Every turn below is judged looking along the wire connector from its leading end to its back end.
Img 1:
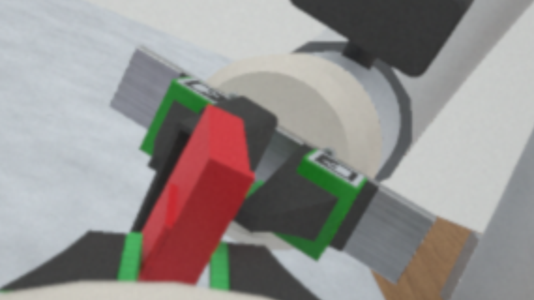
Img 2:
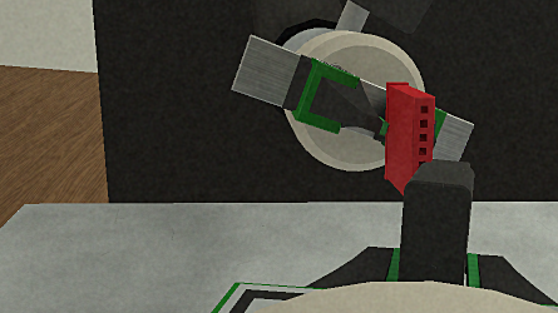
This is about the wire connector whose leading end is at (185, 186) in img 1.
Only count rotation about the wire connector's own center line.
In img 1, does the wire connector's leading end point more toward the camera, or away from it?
away
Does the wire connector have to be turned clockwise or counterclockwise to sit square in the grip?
clockwise
